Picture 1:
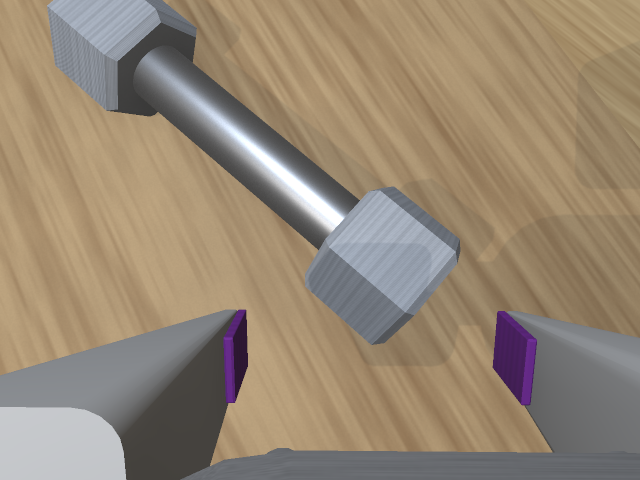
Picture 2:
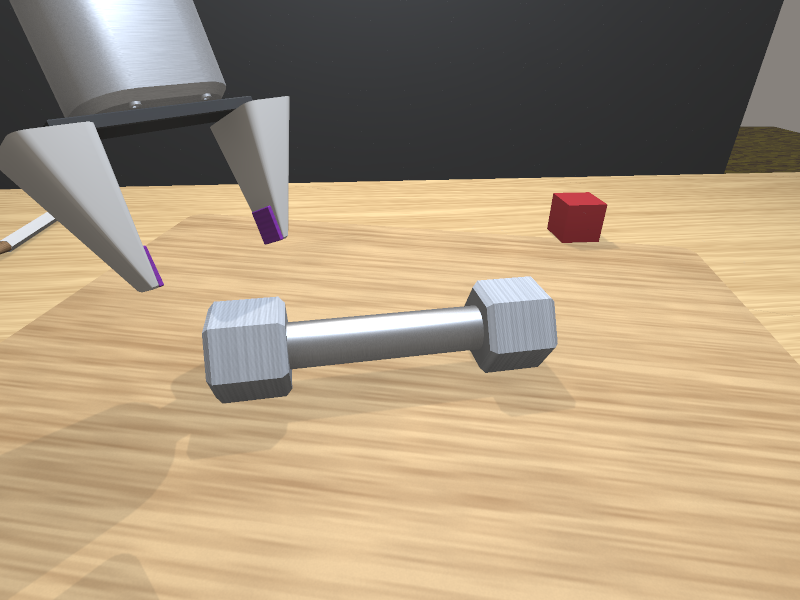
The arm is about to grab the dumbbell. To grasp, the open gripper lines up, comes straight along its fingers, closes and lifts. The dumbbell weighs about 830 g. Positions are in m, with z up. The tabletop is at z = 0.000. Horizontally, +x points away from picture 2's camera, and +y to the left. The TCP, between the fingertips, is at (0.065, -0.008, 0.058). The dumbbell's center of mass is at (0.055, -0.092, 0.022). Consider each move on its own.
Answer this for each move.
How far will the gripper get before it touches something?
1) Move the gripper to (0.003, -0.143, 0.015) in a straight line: About 0.040 m
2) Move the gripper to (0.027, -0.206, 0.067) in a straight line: All the way
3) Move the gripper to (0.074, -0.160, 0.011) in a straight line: About 0.037 m
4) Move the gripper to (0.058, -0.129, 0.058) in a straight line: All the way
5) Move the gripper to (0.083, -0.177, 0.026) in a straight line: About 0.058 m
